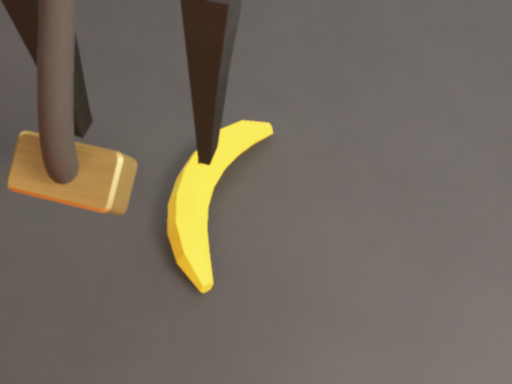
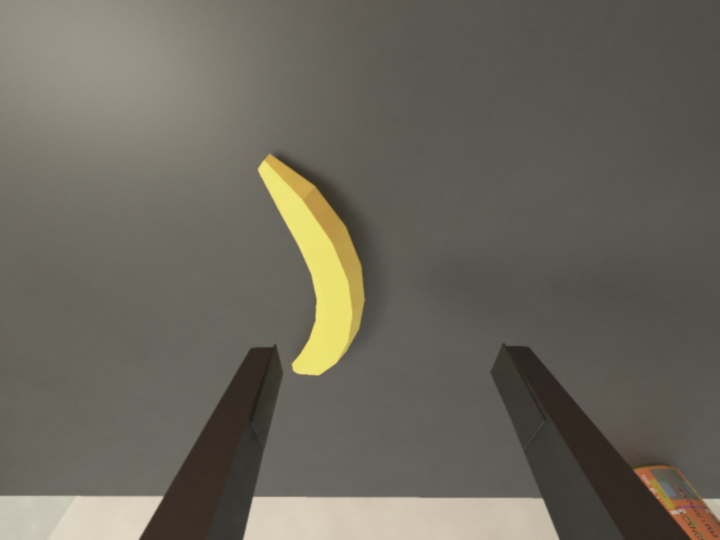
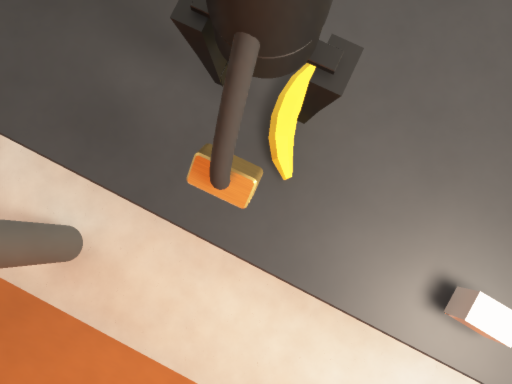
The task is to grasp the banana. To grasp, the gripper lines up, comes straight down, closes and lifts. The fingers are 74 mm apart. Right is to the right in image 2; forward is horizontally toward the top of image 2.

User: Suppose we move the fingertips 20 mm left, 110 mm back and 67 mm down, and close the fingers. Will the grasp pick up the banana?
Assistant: No.

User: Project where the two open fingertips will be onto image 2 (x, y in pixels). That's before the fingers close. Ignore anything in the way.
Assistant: (296, 378) and (394, 378)

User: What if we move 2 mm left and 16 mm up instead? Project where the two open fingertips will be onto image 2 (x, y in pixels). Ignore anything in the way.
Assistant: (262, 403) and (510, 402)
